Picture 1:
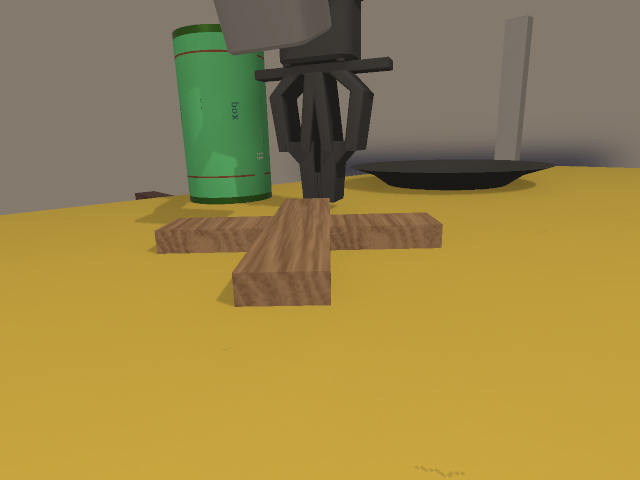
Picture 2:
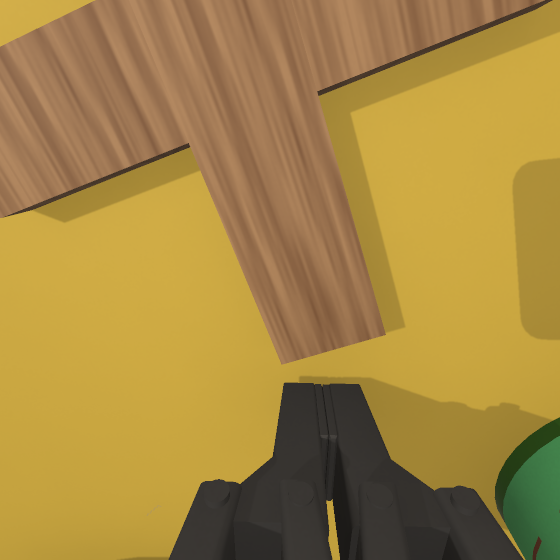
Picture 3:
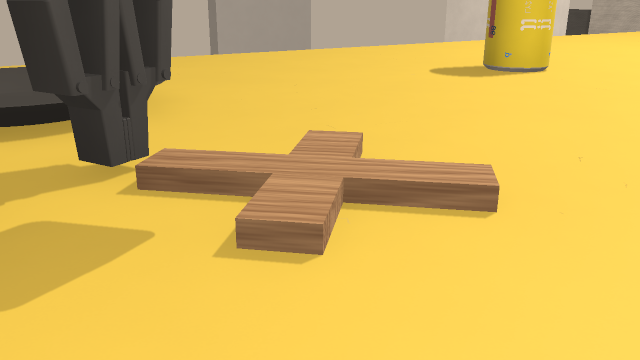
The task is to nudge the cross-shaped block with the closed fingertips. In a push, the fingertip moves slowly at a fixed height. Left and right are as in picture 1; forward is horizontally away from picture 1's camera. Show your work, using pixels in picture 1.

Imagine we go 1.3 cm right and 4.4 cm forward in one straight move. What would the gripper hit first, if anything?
Path of the gripper's tip: (324, 199) to (340, 191)
Height above the table: 0.6 cm to 0.6 cm
Nothing is in the way.
Answer: Nothing
